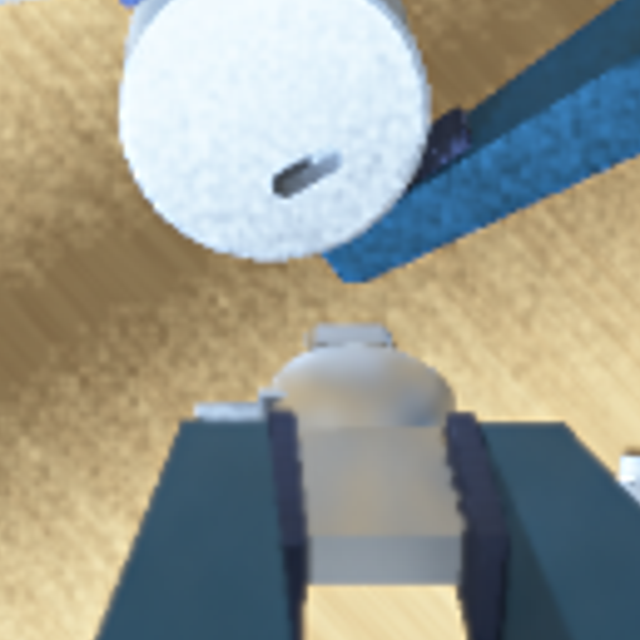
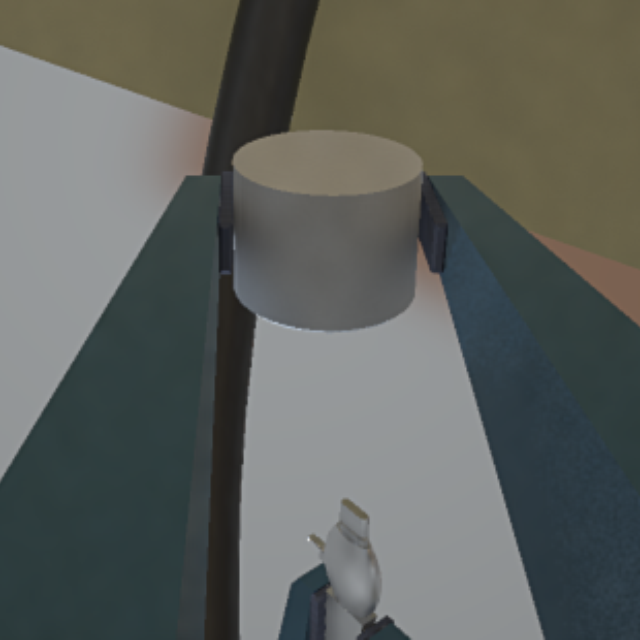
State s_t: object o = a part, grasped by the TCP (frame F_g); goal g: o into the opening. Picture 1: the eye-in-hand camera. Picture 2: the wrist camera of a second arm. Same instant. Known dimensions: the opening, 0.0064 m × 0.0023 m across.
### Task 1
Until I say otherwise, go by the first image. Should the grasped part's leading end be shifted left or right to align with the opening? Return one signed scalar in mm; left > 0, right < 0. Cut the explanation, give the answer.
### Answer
1
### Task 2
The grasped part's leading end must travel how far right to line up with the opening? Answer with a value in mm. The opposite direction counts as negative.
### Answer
-1
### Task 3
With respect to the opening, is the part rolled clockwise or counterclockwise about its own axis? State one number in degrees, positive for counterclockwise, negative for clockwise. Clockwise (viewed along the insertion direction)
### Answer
-30
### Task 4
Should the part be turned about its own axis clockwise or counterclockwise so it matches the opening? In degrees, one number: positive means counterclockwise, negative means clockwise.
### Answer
30
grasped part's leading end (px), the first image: (348, 335)
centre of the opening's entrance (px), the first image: (307, 171)
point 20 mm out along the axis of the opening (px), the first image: (319, 257)
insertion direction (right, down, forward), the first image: [0.04, -0.41, 0.91]
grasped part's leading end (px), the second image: (354, 508)
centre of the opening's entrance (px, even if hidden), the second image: (361, 286)
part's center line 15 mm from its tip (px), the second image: (351, 588)
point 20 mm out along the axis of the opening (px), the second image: (356, 410)
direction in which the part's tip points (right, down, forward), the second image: [-0.01, -0.94, -0.33]
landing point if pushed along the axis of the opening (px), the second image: (363, 290)
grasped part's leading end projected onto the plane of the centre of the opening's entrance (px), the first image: (320, 163)
